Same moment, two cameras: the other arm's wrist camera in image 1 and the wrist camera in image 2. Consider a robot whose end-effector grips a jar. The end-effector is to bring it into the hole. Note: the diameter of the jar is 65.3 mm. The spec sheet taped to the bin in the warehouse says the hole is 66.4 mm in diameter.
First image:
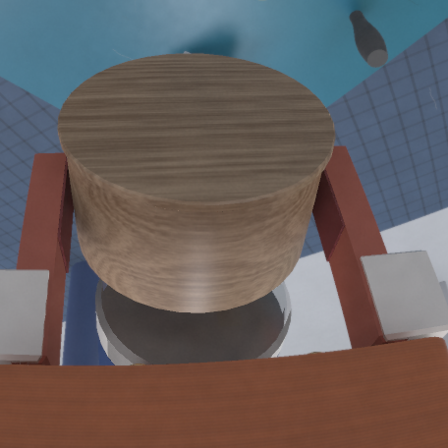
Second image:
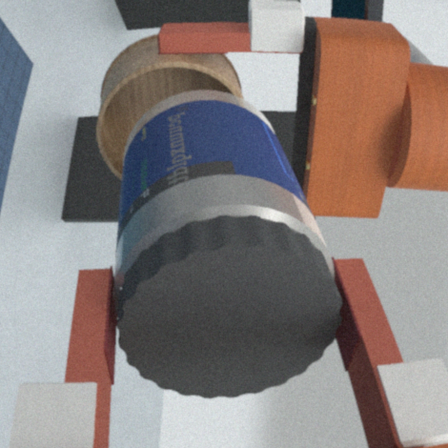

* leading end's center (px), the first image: [195, 293]
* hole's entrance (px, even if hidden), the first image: [191, 222]
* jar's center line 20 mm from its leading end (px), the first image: [189, 328]
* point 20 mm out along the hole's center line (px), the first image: [188, 264]
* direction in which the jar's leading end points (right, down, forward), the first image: [0.03, -0.81, -0.59]
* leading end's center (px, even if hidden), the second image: [201, 160]
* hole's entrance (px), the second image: [173, 134]
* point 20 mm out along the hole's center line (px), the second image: [175, 156]
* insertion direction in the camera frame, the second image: [-0.03, -0.70, 0.72]
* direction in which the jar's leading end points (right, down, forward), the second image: [-0.04, -0.66, 0.75]
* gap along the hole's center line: 22.1 mm
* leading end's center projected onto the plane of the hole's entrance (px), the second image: [197, 135]
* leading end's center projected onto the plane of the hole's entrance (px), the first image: [199, 247]

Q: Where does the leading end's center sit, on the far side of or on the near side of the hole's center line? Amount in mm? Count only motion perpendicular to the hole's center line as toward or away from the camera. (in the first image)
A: near side, 10.6 mm

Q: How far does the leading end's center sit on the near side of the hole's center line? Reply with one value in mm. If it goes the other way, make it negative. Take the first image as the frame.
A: 10.6

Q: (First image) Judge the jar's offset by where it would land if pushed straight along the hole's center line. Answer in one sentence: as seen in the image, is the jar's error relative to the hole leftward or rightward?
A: Its error is rightward.

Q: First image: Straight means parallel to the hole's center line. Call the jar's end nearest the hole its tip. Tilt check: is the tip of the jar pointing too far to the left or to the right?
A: right

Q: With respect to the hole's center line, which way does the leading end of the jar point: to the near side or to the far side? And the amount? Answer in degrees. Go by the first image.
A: far side, 1°

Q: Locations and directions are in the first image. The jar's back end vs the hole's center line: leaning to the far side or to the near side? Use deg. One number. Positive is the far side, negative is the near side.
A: -1
